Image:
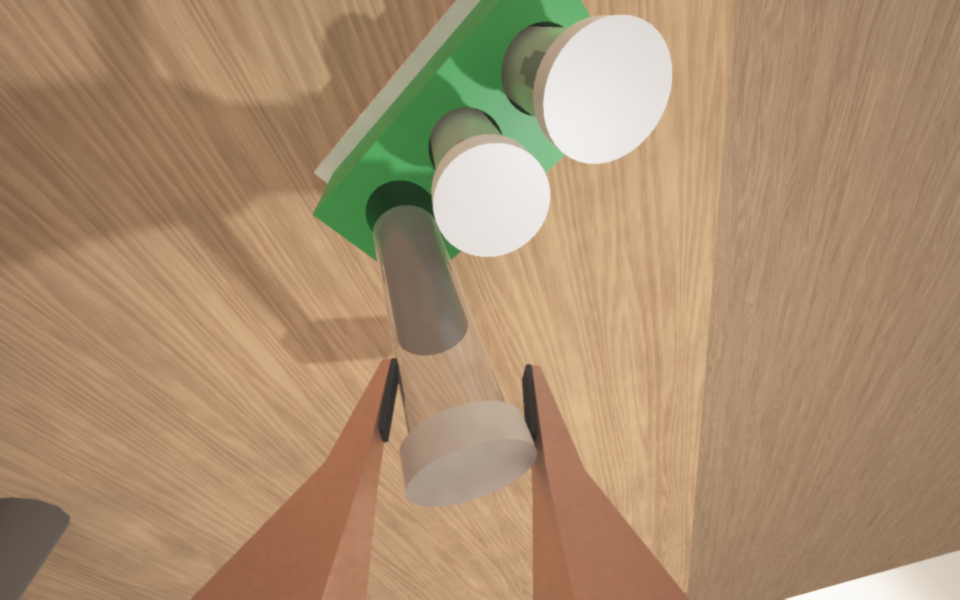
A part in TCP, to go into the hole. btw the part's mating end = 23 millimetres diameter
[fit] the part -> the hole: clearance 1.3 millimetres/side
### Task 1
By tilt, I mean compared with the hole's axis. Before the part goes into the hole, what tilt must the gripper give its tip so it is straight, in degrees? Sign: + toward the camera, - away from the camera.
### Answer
-8°
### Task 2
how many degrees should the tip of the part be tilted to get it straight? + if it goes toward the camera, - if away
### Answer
-8°
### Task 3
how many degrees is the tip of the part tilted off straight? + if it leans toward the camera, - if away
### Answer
+8°
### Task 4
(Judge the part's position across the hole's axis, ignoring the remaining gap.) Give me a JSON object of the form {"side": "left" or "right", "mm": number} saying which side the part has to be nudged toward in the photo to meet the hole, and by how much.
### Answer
{"side": "left", "mm": 1}
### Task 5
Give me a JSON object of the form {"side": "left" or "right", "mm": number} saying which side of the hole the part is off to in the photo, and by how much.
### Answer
{"side": "right", "mm": 1}
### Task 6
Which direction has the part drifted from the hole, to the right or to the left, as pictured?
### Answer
It has drifted to the right.
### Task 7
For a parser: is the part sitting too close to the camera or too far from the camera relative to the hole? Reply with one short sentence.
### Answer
It is too far from the camera.
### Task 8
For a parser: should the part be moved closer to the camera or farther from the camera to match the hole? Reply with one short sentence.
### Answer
It should be moved closer to the camera.
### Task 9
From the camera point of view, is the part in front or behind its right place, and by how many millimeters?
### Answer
Behind, 5 mm
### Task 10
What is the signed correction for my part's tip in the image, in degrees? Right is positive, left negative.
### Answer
9°
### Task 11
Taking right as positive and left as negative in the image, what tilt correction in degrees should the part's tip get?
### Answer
9°
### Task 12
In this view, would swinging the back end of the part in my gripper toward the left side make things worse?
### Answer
No
